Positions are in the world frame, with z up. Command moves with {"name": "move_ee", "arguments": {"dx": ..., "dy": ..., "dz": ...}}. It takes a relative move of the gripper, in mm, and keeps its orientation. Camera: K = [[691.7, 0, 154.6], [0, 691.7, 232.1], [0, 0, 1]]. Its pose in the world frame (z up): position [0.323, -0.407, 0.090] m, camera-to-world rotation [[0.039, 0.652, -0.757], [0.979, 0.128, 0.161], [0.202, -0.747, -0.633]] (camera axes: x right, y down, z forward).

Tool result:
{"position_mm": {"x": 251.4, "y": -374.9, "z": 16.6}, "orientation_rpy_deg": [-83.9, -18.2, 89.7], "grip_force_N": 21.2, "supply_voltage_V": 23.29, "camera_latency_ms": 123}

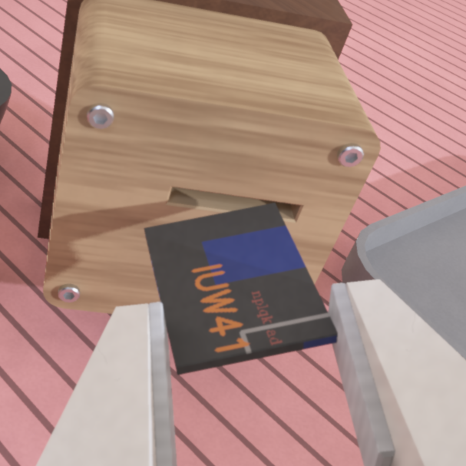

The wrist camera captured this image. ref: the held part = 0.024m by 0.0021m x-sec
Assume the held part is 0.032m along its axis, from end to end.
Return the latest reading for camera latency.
123 ms
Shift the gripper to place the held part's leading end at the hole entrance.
{"name": "move_ee", "arguments": {"dx": -8.0, "dy": 6.4, "dz": -2.0}}
